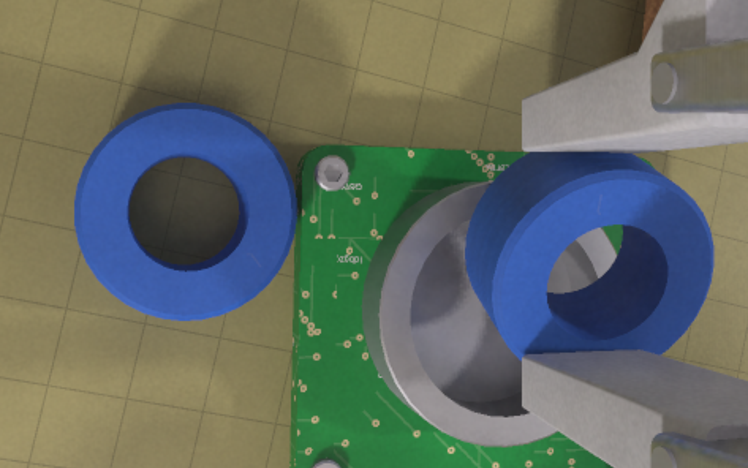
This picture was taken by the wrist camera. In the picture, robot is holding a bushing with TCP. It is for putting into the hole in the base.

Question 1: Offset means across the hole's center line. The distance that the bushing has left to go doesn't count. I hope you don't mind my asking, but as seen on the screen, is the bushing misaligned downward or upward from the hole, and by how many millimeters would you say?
Upward, 14.8 mm

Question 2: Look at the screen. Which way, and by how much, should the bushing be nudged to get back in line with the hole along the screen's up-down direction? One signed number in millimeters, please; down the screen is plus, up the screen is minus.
+14.8 mm

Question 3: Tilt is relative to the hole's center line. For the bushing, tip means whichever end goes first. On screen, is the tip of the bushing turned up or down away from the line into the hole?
up

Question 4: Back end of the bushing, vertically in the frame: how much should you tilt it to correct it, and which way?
21°, up

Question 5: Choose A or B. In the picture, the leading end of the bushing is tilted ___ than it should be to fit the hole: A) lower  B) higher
B

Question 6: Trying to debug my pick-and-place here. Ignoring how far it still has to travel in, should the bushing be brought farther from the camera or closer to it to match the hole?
Closer

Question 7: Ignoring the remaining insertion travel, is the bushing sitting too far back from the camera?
Yes.

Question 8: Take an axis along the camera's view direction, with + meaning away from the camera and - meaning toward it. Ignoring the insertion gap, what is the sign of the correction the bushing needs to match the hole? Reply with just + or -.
-
